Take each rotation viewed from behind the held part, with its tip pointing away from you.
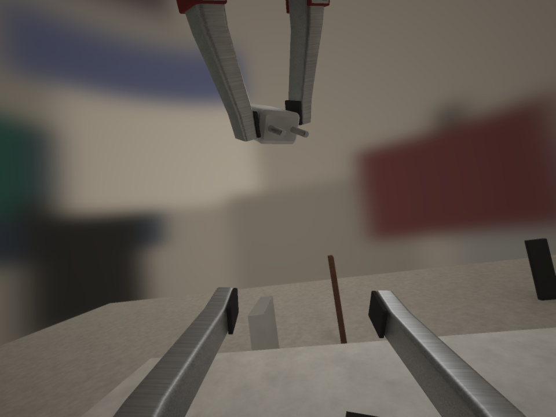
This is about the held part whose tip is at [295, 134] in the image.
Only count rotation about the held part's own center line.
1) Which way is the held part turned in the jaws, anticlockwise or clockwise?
Anticlockwise
